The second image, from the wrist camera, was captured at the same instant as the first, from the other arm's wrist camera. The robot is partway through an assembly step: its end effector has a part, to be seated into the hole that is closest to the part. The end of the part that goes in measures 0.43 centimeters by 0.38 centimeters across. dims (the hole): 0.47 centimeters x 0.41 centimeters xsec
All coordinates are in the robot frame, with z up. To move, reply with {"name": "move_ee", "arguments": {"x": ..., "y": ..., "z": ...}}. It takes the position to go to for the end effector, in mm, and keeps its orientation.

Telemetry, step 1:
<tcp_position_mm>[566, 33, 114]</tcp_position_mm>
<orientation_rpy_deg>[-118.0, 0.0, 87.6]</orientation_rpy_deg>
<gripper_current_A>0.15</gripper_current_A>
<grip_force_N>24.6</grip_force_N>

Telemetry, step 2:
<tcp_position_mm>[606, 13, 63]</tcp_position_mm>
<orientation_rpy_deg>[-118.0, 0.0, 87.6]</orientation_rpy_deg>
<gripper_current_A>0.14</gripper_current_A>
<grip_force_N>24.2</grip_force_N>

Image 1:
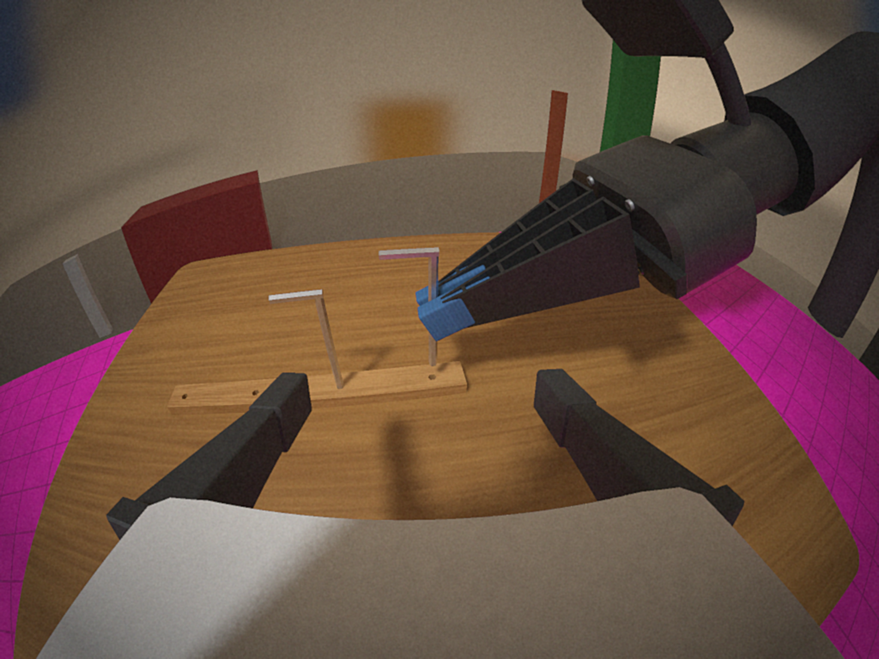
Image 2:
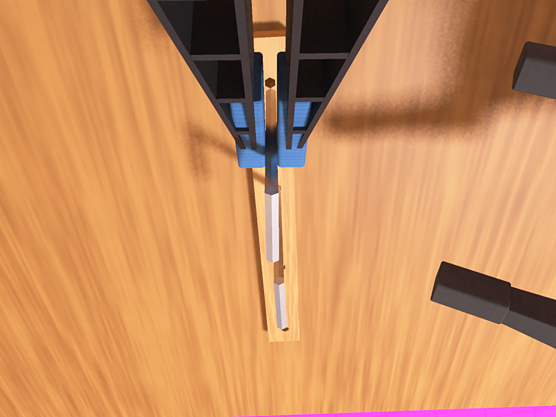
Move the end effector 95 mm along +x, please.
{"name": "move_ee", "arguments": {"x": 701, "y": 13, "z": 63}}
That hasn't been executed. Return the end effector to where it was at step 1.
{"name": "move_ee", "arguments": {"x": 566, "y": 33, "z": 114}}
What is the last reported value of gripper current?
0.14 A
